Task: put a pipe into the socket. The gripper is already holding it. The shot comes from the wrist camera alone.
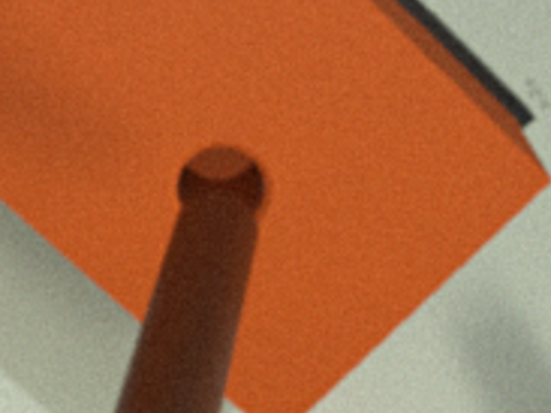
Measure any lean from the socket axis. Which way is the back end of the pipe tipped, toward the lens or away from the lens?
Away from the lens
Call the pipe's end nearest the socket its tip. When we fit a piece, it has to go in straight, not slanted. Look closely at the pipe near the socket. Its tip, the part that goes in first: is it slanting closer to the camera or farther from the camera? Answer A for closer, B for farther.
A
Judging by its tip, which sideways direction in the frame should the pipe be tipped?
Left
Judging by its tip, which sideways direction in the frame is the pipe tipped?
Right
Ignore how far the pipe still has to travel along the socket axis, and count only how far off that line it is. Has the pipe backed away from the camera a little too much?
Yes
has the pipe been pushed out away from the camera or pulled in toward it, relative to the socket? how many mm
pushed out away from the camera, 1.1 mm
